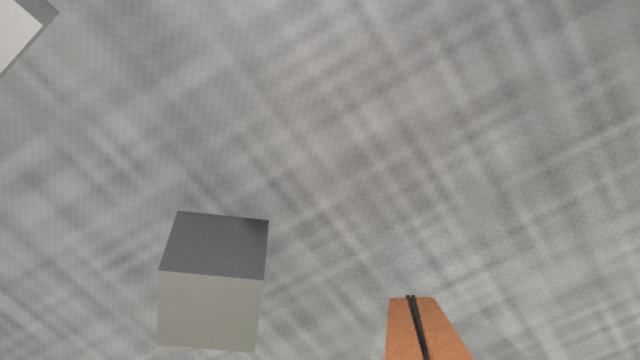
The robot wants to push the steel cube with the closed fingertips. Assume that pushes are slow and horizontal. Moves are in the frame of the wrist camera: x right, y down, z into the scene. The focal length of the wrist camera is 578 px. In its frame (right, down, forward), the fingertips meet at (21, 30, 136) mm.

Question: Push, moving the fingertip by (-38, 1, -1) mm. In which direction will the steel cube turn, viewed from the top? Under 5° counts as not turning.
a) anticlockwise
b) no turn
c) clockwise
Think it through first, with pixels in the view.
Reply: The push goes from (409, 308) to (245, 313).
In the view, it goes mostly left.
The center of mass is at (215, 280). Projected to the push's height, it's at (213, 290).
The push's line passes below the center of mass.
Pushing left, below the center of mass, turns it clockwise.
Answer: c

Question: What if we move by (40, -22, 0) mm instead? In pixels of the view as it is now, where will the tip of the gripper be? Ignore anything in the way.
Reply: (578, 213)
